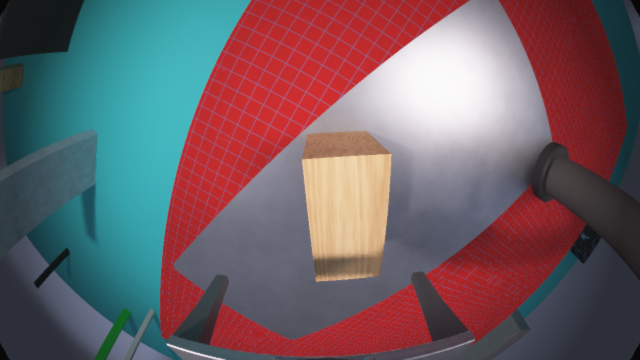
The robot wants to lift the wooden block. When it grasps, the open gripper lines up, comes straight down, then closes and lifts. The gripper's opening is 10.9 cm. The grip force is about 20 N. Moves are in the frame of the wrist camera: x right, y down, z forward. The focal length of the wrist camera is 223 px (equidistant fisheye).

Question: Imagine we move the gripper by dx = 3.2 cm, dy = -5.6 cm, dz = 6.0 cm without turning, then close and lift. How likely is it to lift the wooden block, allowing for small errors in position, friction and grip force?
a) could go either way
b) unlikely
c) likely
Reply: c
